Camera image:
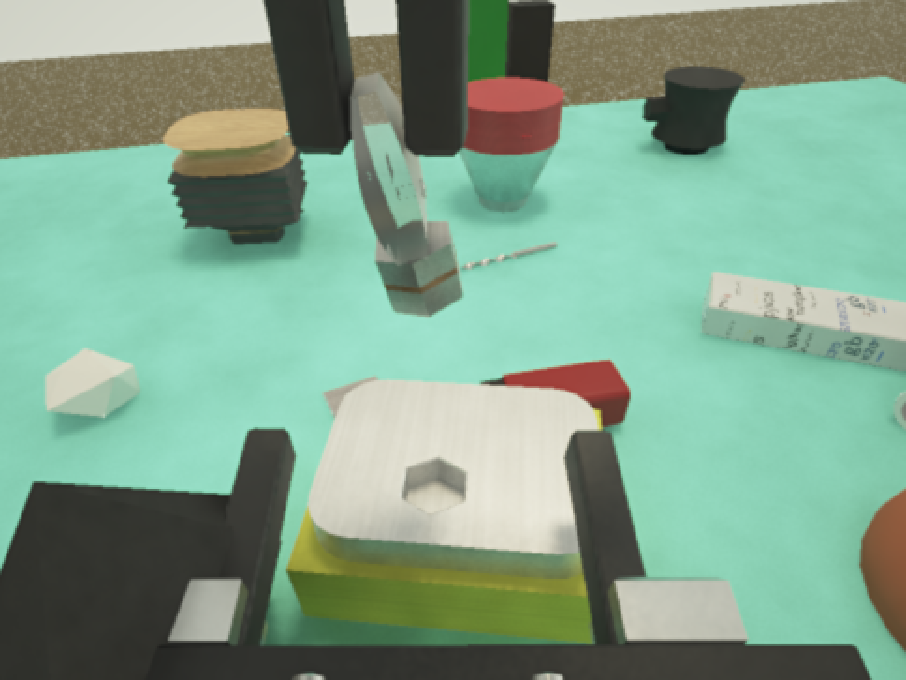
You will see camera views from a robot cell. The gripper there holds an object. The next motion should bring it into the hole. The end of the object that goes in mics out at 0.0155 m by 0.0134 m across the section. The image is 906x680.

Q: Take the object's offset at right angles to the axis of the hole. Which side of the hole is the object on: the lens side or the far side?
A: the far side

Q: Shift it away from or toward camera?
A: Toward

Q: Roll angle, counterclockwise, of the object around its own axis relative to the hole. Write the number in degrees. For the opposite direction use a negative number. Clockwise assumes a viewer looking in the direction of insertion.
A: 8.4

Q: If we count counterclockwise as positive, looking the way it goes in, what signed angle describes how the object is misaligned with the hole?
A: 8.4°

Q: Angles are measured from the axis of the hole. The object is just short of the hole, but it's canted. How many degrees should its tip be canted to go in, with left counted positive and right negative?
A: +12.1°

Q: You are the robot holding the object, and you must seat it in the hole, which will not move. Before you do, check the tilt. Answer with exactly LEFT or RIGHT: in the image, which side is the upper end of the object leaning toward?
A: LEFT

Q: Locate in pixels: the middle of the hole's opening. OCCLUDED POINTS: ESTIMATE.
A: [434, 484]

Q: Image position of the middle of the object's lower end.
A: [428, 294]

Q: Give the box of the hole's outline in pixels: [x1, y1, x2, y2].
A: [402, 459, 465, 511]

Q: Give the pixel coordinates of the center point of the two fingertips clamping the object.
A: [382, 147]

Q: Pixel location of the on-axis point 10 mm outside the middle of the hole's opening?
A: [433, 458]

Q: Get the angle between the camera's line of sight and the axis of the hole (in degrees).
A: 38.8°

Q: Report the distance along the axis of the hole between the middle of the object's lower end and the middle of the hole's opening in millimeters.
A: 55.1 mm

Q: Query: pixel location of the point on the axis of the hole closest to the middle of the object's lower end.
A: [424, 298]

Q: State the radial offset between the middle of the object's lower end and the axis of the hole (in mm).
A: 1.6 mm
